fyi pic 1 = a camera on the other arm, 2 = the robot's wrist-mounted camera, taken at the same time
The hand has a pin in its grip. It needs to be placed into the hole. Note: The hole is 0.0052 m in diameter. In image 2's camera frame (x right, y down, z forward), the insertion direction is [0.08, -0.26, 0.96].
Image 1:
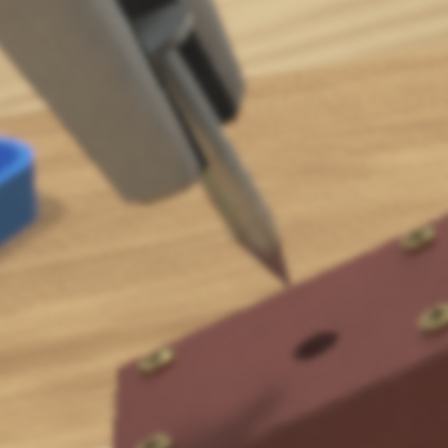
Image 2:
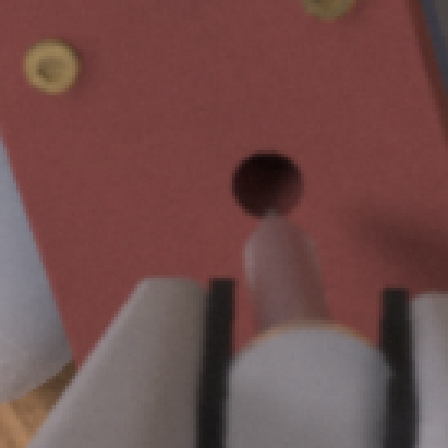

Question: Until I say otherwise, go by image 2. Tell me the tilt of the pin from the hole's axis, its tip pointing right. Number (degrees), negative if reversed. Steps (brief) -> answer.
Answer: Tip at [272, 214]
20 mm back along its center line: [296, 340]
If it were straight, that would be at [266, 336]
The difference has a component of 30.4 px right
At about 16.49 px/mm, that's 30.4 / 16.49 = 1.8 mm
Its tail end leans asin(1.8 / 20) = 5° that way, so its tip points left
Final answer: -5

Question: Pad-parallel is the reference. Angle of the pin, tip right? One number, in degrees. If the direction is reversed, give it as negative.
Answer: -5

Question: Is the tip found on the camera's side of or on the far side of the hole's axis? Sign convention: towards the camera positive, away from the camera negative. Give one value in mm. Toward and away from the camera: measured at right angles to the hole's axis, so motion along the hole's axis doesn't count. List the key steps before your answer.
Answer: Image 2: tip at [272, 214], hole at [267, 185]
Image 1: tip at [287, 283], hole at [315, 345]
Let g be the gap along the axis, d the offset away from image 2's camera, and s the offset to the right in image 2
s ≈ 0.4 mm
In image 2 it looks 2.0 mm out along the axis: 0.36 g + 0.93 d = 2.0
In image 1 it looks 6.6 mm out along the axis: 0.92 g + 0.18 d - 0.35 s = 6.6
Solving: g = 7.5 mm, d = -0.7 mm
Final answer: 0.7
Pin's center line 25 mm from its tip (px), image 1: [162, 77]
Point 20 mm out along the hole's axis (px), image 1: [224, 177]
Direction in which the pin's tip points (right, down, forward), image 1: [0.47, 0.78, 0.42]
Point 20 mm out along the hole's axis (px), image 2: [261, 297]
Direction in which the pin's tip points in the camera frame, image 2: [-0.01, -0.27, 0.96]
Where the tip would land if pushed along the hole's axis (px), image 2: [274, 175]
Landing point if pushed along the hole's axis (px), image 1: [321, 346]

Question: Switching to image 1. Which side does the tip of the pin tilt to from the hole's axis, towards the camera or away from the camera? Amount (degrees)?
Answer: Away, 4°
